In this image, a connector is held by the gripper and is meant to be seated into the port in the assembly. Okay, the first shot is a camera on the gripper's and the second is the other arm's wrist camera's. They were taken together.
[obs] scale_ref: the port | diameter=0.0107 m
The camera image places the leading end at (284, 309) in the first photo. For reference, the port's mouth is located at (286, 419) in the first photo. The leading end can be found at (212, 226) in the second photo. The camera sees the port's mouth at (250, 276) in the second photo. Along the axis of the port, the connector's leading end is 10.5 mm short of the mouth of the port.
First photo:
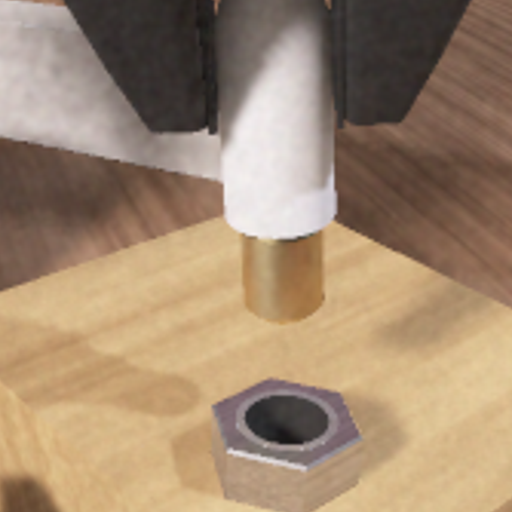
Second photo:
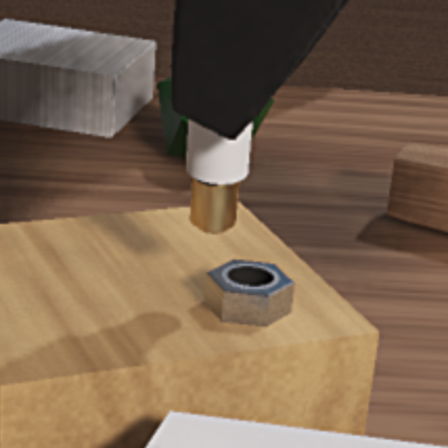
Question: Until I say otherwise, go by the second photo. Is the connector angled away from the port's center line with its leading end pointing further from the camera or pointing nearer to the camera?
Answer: further
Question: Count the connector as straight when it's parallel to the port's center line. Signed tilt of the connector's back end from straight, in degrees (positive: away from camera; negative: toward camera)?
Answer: -6°
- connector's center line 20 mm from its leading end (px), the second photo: (218, 144)
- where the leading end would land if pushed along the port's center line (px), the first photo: (280, 376)
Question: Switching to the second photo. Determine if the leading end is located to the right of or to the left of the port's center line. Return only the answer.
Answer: left
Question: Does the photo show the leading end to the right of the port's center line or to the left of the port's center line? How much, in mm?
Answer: left, 9 mm
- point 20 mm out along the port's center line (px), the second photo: (258, 193)
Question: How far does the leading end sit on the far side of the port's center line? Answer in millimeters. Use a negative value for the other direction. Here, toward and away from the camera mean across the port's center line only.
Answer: 2
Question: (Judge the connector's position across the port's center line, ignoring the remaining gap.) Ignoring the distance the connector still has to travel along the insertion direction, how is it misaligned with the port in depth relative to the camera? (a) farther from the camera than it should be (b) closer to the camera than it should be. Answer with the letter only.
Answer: a
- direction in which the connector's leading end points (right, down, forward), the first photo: [0.02, 0.88, 0.47]
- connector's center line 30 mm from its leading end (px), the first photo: (275, 89)
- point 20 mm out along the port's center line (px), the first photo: (296, 280)
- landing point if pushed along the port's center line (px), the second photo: (209, 268)
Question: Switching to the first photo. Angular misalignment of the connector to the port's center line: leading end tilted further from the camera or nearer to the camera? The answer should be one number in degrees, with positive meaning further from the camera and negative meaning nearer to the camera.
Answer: 2
